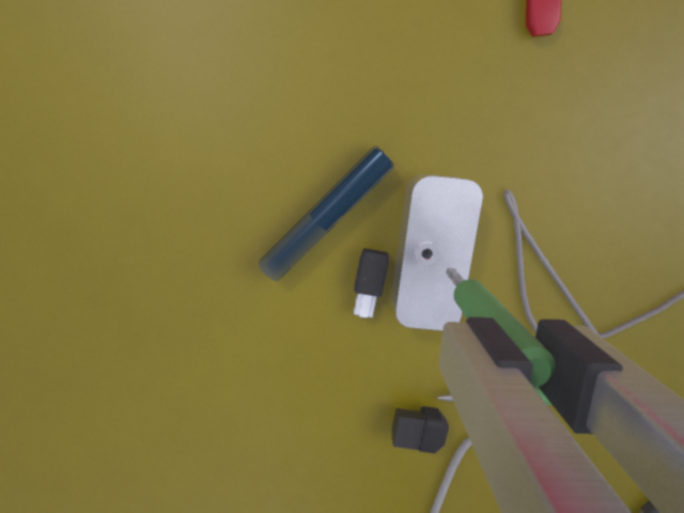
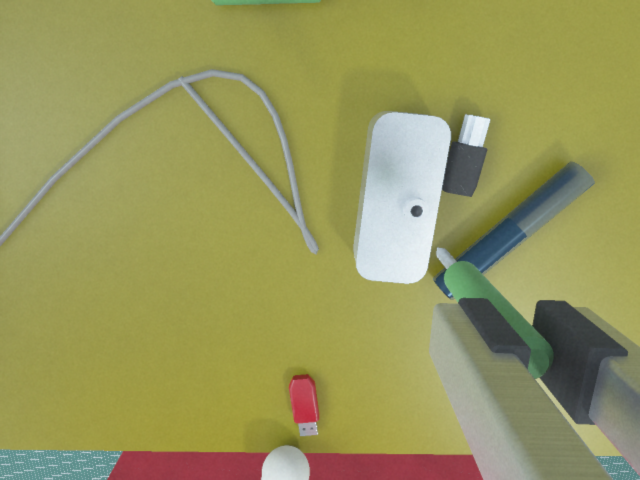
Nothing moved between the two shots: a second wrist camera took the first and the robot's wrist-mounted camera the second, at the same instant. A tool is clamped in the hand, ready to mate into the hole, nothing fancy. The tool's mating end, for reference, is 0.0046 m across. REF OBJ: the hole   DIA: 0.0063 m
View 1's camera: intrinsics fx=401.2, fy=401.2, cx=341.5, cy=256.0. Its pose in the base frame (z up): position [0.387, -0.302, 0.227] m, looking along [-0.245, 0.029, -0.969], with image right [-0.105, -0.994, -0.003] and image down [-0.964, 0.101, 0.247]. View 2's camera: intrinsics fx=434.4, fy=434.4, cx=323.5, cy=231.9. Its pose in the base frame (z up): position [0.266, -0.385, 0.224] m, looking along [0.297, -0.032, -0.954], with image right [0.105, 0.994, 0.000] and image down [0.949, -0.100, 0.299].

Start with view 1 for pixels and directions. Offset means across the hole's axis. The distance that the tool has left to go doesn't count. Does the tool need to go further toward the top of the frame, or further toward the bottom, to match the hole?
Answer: Further toward the bottom

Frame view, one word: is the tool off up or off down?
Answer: up

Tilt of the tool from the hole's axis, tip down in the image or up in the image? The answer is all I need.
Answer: Up

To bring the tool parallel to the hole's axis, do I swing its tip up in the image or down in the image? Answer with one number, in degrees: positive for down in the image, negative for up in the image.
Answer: 2

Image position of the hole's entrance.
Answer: (427, 254)

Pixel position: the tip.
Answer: (447, 268)

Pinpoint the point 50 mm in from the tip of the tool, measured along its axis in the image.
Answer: (485, 313)

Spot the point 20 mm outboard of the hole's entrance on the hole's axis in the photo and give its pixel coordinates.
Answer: (435, 263)

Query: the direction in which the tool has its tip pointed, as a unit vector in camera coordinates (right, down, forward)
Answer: [0.00, -0.27, 0.96]

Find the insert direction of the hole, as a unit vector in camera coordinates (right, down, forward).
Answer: [0.00, -0.25, 0.97]

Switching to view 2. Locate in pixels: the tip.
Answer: (437, 248)

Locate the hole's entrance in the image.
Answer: (416, 211)

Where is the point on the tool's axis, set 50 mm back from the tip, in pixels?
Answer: (478, 298)

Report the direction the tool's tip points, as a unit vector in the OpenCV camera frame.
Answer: [0.00, -0.27, 0.96]

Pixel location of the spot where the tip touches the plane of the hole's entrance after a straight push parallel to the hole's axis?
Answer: (416, 219)

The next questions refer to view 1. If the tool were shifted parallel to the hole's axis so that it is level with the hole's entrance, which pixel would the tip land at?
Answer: (427, 246)

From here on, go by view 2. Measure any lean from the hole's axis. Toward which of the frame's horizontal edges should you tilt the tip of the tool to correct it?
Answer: Toward the top edge

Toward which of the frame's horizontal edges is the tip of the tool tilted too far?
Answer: Toward the bottom edge
